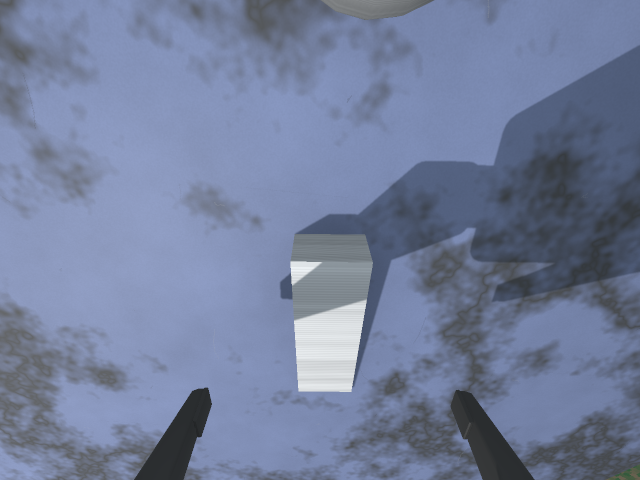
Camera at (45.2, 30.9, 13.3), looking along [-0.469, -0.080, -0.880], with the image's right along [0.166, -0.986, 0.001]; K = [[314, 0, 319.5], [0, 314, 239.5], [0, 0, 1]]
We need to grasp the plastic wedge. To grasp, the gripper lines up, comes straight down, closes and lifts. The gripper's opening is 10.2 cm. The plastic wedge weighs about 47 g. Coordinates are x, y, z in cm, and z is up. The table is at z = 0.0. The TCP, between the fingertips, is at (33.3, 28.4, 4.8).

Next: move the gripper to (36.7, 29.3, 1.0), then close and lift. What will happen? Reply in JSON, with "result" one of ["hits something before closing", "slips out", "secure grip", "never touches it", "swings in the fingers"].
{"result": "secure grip"}

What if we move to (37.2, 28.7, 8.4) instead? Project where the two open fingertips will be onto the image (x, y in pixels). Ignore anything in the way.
(154, 428) and (546, 431)

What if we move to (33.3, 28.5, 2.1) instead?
(225, 346) and (431, 348)
